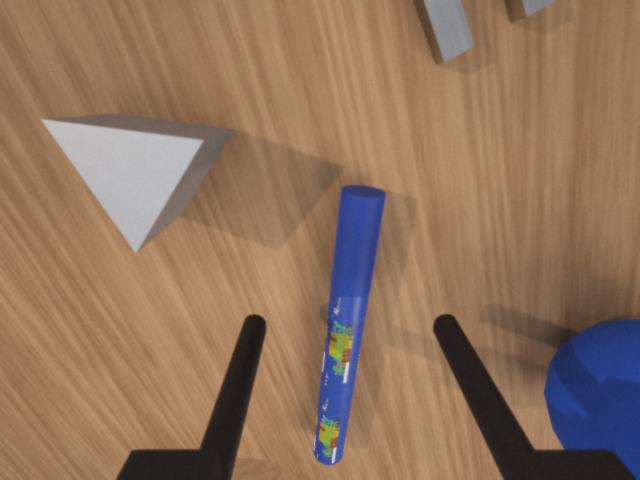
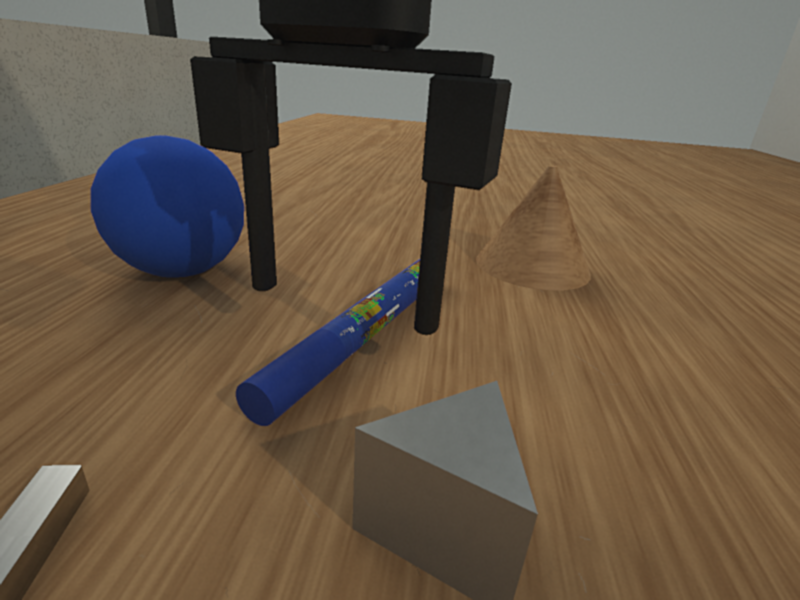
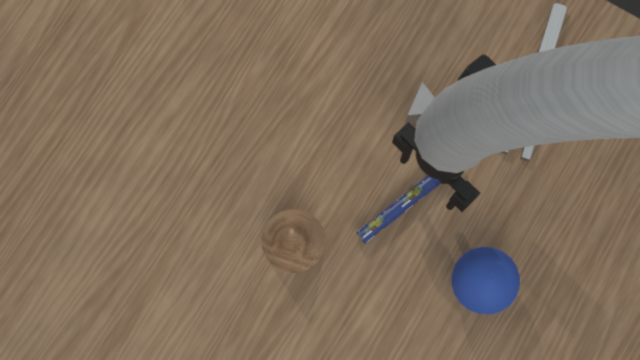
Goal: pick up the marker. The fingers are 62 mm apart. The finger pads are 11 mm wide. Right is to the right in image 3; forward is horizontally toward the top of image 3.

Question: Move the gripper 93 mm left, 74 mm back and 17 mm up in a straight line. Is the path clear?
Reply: Yes
